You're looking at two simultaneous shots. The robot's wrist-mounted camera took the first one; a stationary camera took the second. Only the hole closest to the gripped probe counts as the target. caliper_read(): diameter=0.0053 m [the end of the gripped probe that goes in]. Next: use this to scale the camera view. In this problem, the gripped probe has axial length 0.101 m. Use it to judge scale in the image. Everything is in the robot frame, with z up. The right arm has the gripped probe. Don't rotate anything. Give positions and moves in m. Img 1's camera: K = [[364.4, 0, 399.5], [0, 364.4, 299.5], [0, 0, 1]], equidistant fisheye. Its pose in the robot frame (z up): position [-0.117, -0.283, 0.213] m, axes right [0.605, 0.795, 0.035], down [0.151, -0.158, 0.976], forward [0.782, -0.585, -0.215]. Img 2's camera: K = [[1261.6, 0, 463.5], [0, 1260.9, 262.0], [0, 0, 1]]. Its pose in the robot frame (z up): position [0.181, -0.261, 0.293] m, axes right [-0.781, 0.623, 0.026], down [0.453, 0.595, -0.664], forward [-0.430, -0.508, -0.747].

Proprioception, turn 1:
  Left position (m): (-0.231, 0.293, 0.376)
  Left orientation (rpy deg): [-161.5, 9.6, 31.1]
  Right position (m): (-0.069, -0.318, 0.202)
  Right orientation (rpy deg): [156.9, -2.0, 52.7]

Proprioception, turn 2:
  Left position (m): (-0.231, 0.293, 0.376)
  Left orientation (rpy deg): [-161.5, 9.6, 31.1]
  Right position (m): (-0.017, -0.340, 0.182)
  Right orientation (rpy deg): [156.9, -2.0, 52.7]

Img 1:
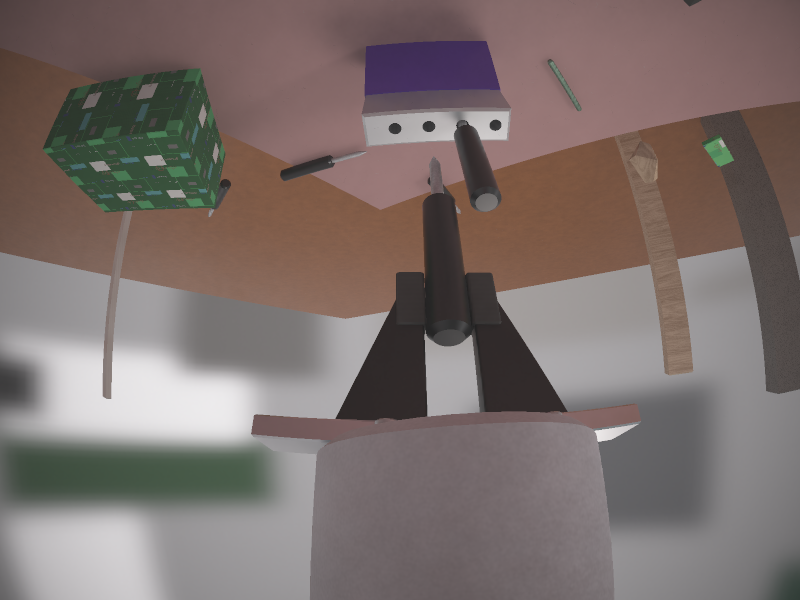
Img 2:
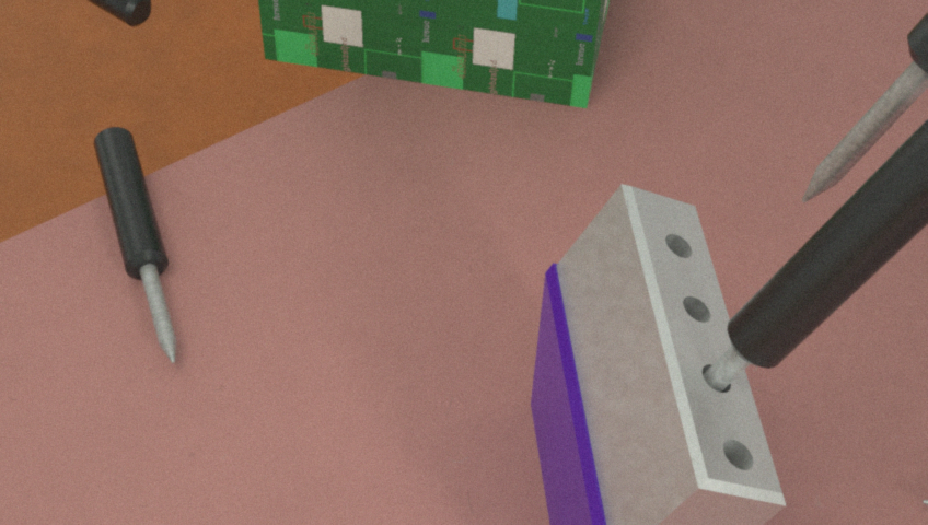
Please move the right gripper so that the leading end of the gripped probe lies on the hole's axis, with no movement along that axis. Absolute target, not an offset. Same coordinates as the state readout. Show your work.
Now at (-0.017, -0.340, 0.182)
Move by (0.001, 0.000, 0.000)
x: -0.017 + 0.001 = -0.016
y: -0.340 + 0.000 = -0.340
z: 0.182 + 0.000 = 0.182
So: (-0.016, -0.340, 0.182)

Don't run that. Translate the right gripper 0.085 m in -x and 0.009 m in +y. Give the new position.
(-0.102, -0.331, 0.182)
